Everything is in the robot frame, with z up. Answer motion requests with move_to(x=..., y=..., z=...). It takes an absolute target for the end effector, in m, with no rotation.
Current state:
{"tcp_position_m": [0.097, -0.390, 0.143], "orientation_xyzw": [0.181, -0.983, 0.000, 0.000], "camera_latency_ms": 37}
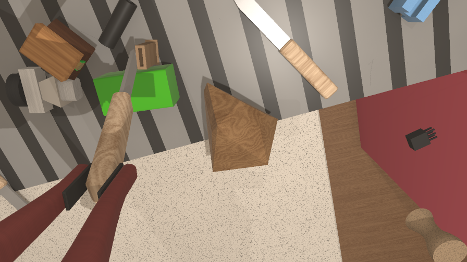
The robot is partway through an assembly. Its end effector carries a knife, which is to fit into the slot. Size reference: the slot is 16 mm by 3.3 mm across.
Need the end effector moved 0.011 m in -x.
move_to(x=0.086, y=-0.390, z=0.143)
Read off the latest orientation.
[0.181, -0.983, 0.000, 0.000]
